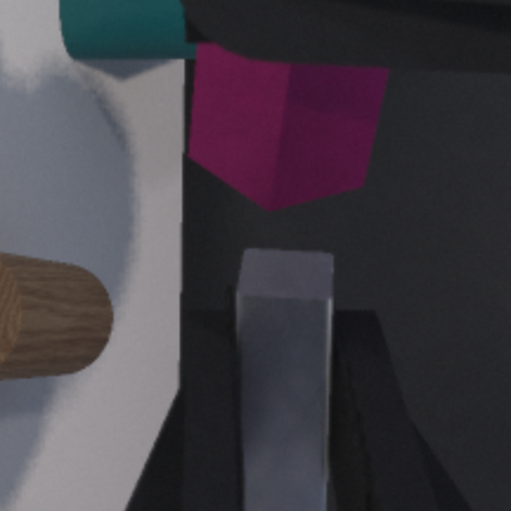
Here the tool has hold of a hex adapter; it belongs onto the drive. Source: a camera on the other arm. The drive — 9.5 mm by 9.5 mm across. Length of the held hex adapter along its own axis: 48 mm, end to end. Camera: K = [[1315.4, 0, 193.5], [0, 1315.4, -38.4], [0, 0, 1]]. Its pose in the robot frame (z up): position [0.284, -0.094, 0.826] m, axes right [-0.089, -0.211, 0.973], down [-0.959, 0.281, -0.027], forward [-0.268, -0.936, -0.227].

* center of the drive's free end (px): (286, 273)
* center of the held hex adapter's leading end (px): (281, 135)
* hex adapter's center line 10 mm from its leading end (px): (290, 70)
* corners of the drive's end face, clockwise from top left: (244, 248), (333, 253), (331, 300), (236, 294)
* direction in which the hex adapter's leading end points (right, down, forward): [-0.05, 0.75, 0.66]
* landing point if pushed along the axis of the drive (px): (279, 233)
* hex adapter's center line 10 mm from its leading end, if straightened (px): (282, 47)
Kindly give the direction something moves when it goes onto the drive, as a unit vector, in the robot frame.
[-1.00, 0.00, -0.09]
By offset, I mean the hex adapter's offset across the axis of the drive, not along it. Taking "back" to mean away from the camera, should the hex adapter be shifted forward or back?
forward
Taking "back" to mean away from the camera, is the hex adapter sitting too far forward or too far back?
too far back
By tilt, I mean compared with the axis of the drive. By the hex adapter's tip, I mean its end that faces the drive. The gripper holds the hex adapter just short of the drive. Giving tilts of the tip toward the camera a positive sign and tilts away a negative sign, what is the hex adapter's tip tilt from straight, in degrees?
-24.8°
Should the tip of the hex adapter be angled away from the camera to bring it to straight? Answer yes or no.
no
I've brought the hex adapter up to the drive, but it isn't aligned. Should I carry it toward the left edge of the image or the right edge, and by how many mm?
The right edge, 0.8 mm
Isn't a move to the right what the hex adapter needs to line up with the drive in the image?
Yes
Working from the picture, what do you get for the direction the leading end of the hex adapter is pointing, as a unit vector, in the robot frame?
[-0.89, -0.40, -0.22]
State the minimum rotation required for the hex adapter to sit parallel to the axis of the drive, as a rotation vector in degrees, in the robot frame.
[2, 9, -24]
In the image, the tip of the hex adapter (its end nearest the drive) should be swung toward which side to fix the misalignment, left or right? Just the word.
right
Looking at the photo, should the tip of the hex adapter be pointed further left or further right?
It should be pointed further right.
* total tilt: 25.3°
